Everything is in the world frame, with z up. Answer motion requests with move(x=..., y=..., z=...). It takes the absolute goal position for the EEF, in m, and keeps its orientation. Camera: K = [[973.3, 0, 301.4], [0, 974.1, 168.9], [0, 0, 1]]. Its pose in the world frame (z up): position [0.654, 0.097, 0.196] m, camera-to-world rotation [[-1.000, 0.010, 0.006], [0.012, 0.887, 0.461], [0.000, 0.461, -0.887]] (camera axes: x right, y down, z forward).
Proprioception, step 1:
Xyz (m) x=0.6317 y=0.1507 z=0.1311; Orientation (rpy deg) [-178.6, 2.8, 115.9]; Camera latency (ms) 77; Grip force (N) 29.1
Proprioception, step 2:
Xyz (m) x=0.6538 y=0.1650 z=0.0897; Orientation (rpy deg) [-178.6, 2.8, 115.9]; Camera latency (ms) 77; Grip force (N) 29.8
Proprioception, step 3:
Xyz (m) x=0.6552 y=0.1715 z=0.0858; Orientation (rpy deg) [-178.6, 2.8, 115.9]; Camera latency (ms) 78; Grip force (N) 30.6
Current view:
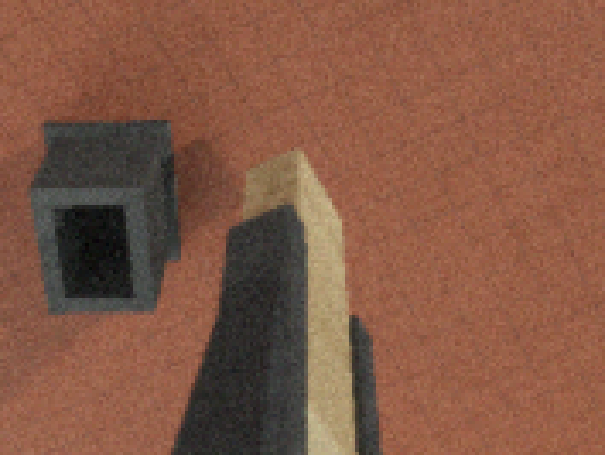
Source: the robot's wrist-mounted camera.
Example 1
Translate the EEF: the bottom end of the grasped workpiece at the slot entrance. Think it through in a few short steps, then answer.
Now at x=0.6552 y=0.1715 z=0.0858
Move by x=0.0329 y=0.0110 z=-0.0006
x: 0.6552 + 0.0329 = 0.6881
y: 0.1715 + 0.0110 = 0.1825
z: 0.0858 - 0.0006 = 0.0852
Answer: move(x=0.6881, y=0.1825, z=0.0852)
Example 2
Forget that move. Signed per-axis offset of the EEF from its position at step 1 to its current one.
x=0.0235 y=0.0208 z=-0.0453
